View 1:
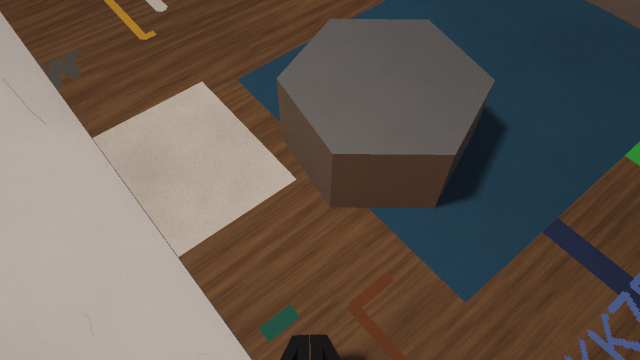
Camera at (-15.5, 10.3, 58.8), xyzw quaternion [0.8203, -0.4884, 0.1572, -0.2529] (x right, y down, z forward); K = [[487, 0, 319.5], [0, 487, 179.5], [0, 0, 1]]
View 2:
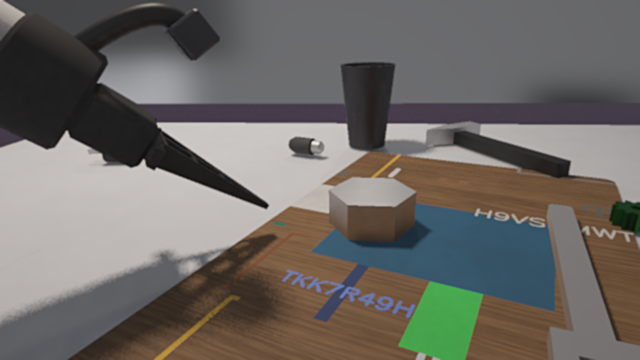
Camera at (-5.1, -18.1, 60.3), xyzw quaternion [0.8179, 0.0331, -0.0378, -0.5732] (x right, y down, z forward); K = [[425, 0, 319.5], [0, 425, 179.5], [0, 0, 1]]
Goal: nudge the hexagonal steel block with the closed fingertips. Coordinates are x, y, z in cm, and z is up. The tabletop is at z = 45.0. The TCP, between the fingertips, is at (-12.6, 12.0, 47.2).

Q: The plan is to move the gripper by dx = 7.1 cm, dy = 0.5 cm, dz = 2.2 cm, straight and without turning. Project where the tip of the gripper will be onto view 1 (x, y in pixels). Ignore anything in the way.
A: (419, 80)

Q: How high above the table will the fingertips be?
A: 4.4 cm

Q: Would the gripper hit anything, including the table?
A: No

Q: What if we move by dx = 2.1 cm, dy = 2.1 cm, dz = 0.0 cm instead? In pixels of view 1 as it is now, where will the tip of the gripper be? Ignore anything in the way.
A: (278, 235)

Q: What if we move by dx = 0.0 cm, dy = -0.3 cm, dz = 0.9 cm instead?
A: (322, 337)
